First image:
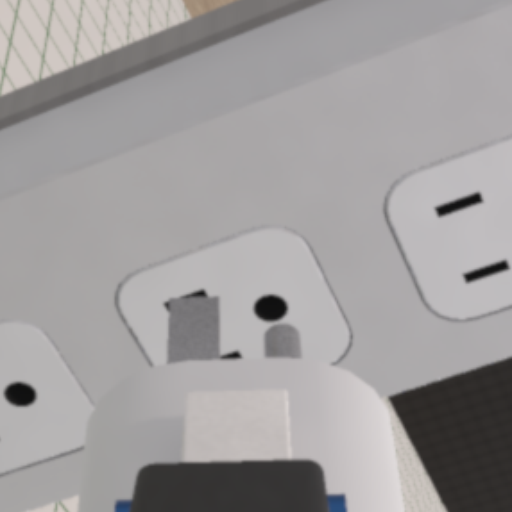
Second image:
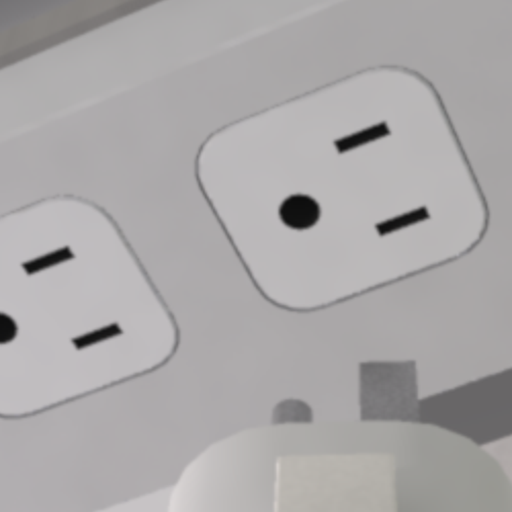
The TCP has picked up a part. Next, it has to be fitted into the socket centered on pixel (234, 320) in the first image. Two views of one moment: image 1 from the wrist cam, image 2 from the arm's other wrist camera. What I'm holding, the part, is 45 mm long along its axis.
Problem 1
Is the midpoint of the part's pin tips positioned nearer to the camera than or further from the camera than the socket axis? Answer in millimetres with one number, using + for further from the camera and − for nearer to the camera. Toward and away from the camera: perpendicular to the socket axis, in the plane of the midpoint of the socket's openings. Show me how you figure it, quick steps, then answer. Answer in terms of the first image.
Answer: The first image: tip at [236, 336], socket at [234, 320]
The second image: tip at [343, 411], socket at [343, 195]
Let g be the gap along the axis, d the offset away from the first image's camera, and s the offset to the right in the first image
s ≈ 0.3 mm
In the first image it looks 2.1 mm out along the axis: 0.61 g + 0.79 d = 2.1
In the second image it looks 24.7 mm out along the axis: 0.51 g - 0.86 d - 0.03 s = 24.7
Solving: g = 23.0 mm, d = -15.1 mm
Answer: -15.1

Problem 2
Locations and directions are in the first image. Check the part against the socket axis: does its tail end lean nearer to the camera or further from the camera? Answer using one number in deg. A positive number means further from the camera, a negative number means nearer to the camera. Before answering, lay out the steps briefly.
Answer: Tip at [236, 336]
10 mm back along its center line: [237, 388]
If it were straight, that would be at [236, 386]
The difference has a component of 2.1 px further from the camera
At about 6.16 px/mm, that's 2.1 / 6.16 = 0.3 mm
Its tail end leans asin(0.3 / 10) = 2° that way, so its tip points nearer to the camera
Answer: 2

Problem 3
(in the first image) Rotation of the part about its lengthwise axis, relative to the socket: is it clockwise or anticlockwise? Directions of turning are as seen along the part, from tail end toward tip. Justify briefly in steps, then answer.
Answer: Across its tip, its midline runs from [173, 338] to [299, 334]
Matched to the socket, that would run from [179, 356] to [295, 316]
So it's rolled about 22° clockwise
Answer: clockwise
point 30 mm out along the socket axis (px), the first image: [233, 458]
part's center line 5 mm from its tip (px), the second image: [343, 438]
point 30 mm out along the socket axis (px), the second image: [348, 339]
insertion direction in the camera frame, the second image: [-0.01, -0.57, 0.82]
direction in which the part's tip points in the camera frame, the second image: [0.01, -0.54, 0.84]
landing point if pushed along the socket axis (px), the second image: [340, 298]
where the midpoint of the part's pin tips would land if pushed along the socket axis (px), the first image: [237, 237]

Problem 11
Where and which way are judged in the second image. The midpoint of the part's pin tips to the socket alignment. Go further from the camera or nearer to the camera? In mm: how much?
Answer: 15.1 mm nearer

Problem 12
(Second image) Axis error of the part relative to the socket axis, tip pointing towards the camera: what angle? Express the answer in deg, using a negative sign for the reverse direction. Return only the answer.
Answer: -2
